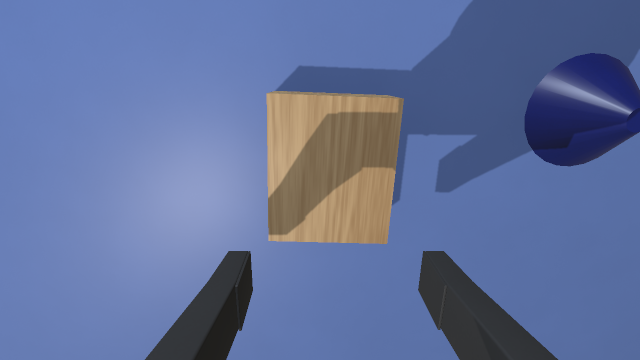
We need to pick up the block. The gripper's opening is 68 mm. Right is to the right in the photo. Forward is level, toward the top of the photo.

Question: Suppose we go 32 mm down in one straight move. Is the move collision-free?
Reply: Yes
